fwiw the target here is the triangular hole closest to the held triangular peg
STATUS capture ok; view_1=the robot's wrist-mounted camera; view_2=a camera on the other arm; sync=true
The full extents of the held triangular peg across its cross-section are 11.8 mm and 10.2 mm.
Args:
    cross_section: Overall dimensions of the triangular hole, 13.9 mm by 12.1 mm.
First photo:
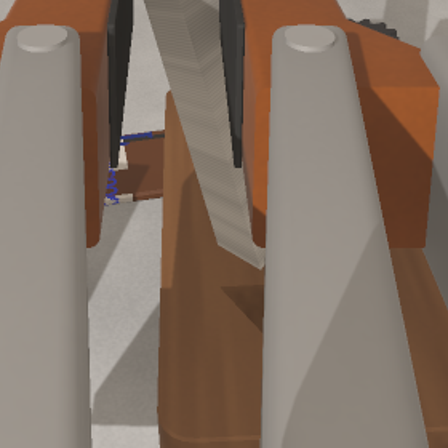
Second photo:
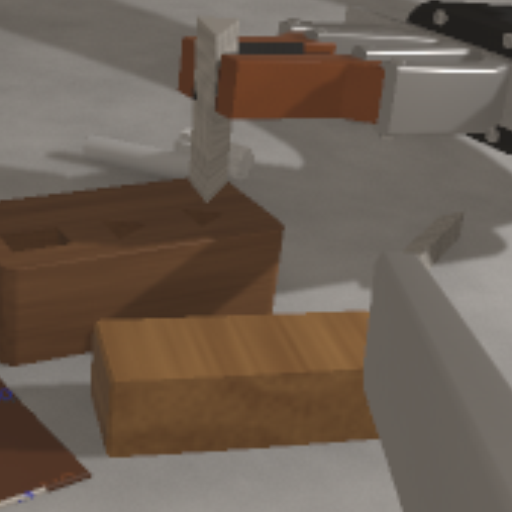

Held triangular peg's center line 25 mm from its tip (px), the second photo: [211, 122]
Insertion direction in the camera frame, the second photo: [-0.07, 0.89, 0.45]
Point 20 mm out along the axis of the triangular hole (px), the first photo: [263, 182]
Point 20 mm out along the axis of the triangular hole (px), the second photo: [208, 156]
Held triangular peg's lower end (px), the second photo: [207, 188]
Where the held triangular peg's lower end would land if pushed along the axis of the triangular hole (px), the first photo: [260, 304]
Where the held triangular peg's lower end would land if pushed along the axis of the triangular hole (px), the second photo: [204, 217]
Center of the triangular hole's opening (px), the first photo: [267, 303]
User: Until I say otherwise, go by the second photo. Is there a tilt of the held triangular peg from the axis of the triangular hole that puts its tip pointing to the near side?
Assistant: No
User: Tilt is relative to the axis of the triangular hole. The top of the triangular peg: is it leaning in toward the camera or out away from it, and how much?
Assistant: In toward the camera, 17 degrees
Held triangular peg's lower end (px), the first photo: [257, 245]
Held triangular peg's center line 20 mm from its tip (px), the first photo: [217, 114]
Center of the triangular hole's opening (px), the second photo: [202, 216]
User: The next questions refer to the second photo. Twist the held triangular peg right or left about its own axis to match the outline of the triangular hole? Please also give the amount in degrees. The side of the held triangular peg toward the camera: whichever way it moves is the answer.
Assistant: 0 degrees
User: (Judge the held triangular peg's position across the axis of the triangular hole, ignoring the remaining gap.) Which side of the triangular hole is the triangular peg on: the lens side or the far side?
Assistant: the lens side
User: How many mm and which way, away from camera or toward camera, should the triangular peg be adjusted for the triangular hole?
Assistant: 1.0 mm away from the camera.
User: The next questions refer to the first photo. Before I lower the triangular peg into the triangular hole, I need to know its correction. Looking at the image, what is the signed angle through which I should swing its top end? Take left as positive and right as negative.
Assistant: -14°
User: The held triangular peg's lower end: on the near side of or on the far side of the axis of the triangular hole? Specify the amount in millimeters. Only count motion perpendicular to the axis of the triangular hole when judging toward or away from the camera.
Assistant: 0.2 mm to the near side
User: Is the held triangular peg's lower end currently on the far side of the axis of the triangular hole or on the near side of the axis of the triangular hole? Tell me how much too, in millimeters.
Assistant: 0.2 mm to the near side
